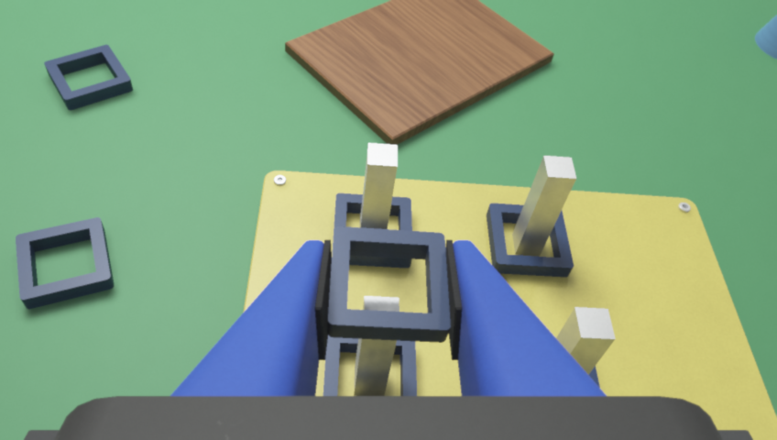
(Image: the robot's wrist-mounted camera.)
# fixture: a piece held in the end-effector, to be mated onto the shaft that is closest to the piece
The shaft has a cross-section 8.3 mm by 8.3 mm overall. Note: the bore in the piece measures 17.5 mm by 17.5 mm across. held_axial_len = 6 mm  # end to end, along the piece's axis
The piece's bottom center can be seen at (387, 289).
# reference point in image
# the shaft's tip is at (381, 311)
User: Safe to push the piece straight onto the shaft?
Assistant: Yes. It's lined up and straight, so guide it straight on.
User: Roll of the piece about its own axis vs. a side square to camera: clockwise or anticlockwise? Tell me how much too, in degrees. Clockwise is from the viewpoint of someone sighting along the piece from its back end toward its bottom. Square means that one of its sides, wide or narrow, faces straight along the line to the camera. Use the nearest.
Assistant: 8.6° anticlockwise
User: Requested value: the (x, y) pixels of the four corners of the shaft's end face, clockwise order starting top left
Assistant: (364, 295), (399, 297), (399, 328), (363, 326)
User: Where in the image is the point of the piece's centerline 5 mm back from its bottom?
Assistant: (389, 277)
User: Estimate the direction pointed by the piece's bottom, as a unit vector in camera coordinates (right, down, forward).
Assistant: [-0.10, 0.62, 0.77]
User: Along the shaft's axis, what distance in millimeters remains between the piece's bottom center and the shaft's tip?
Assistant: 11.3 mm
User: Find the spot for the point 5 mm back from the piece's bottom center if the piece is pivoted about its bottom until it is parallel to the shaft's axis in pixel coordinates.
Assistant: (389, 277)
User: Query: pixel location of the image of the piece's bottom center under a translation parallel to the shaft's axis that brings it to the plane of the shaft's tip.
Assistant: (382, 316)
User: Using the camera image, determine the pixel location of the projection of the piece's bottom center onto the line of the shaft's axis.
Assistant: (386, 285)
